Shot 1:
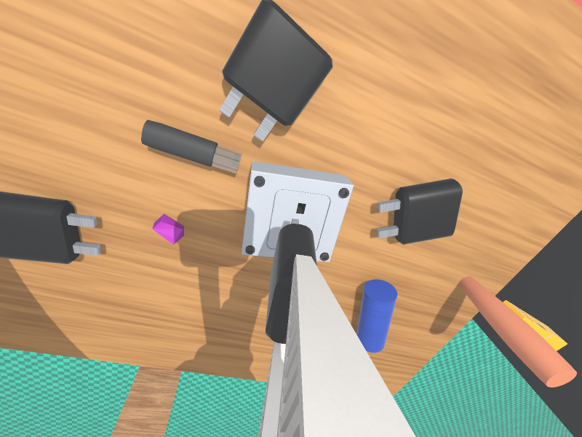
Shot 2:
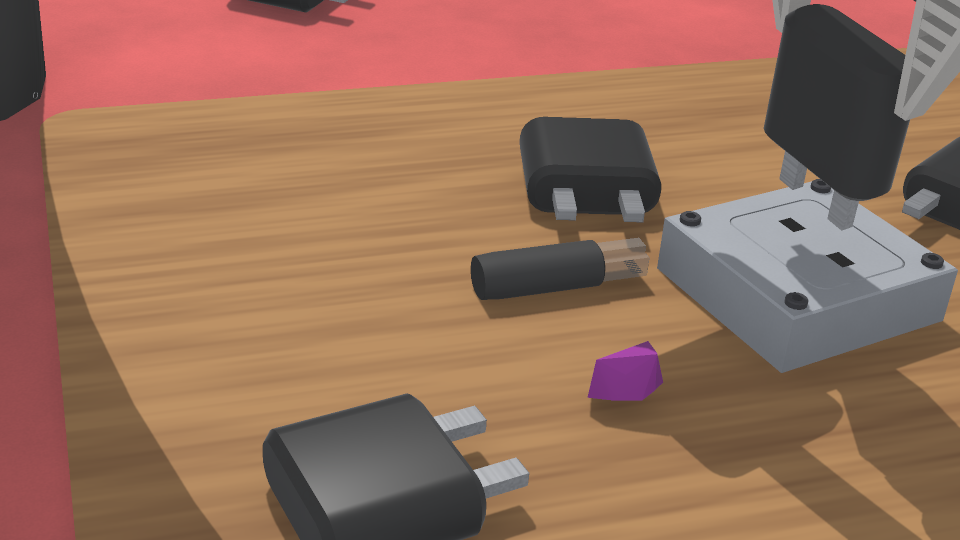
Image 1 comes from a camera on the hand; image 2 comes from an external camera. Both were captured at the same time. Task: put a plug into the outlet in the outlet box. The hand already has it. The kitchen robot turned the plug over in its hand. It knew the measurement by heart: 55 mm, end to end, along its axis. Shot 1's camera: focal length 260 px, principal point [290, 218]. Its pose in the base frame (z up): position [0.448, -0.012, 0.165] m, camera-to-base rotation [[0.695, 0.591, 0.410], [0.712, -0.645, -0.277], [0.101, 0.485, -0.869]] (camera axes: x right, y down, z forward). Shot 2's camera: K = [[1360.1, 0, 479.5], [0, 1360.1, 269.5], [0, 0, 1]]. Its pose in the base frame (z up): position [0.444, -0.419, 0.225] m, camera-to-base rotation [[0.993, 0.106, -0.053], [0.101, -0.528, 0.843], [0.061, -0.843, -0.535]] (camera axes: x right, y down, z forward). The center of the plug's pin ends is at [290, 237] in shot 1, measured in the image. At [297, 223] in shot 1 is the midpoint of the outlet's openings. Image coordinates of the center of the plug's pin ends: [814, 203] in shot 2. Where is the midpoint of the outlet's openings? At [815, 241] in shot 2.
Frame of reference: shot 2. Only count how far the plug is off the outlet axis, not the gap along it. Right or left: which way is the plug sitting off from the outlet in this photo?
left

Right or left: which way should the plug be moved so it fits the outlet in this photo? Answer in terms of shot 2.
right

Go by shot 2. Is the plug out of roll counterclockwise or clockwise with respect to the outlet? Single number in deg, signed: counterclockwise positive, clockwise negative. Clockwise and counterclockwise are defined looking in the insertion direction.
0

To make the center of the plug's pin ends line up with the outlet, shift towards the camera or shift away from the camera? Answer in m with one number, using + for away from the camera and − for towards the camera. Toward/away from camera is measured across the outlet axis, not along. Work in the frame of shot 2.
0.005

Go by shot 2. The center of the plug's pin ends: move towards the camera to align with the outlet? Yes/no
No

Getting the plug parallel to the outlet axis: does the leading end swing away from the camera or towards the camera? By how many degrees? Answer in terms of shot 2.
7° towards

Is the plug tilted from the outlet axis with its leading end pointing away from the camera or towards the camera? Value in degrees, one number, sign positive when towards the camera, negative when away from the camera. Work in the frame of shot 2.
-7

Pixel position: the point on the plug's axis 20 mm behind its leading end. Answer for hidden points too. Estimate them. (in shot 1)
[290, 260]

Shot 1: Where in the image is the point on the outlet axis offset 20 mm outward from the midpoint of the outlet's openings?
[301, 240]

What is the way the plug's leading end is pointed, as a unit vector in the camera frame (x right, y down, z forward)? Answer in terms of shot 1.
[0.00, -0.55, 0.83]

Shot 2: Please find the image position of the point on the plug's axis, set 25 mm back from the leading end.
[831, 132]

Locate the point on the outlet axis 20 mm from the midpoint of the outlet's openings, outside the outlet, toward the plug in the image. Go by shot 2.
[828, 183]

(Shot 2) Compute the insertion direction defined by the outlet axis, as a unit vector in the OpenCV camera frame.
[-0.06, 0.84, 0.53]

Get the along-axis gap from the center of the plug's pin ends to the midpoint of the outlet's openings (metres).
0.015

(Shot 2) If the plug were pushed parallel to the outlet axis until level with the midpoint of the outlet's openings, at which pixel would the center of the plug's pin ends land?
[804, 248]

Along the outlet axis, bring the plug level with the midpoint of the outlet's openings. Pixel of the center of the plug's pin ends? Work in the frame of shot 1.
[288, 224]

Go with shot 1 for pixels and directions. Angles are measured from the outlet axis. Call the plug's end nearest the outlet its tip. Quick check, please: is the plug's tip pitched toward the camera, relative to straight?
Yes

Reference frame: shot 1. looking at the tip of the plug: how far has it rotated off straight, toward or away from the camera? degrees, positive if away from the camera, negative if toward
-3°
